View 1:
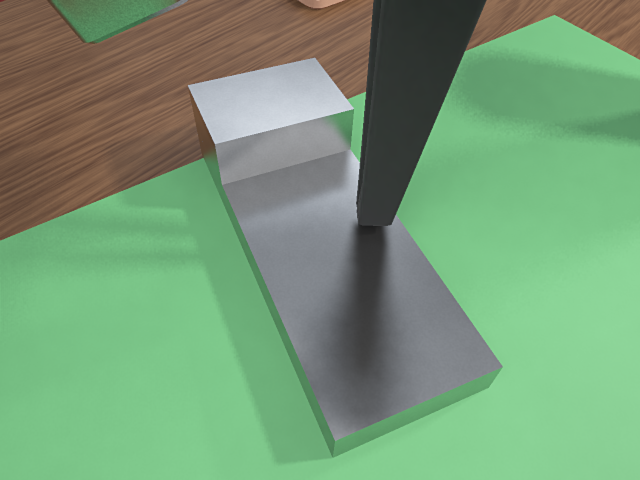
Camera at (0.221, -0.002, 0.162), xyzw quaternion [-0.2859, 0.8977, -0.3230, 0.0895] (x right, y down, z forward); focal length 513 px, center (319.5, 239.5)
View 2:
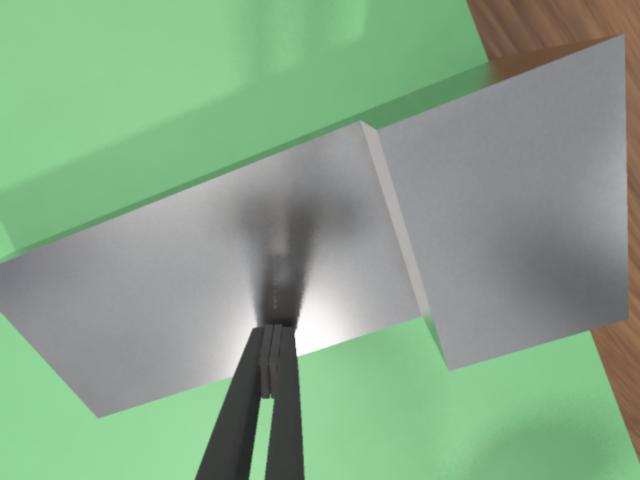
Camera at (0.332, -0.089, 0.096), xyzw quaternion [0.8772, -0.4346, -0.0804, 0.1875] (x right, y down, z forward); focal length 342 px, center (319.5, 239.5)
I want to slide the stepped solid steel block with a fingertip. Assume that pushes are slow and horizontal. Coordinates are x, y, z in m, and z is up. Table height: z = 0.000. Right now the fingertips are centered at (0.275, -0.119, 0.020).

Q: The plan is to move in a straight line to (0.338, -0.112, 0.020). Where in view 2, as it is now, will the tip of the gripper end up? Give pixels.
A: (411, 136)

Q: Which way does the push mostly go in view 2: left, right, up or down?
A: up

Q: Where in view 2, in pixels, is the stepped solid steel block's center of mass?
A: (320, 251)

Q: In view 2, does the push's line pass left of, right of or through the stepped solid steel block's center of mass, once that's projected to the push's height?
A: Through it

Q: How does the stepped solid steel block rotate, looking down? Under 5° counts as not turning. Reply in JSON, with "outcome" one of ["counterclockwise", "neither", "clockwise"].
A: {"outcome": "neither"}
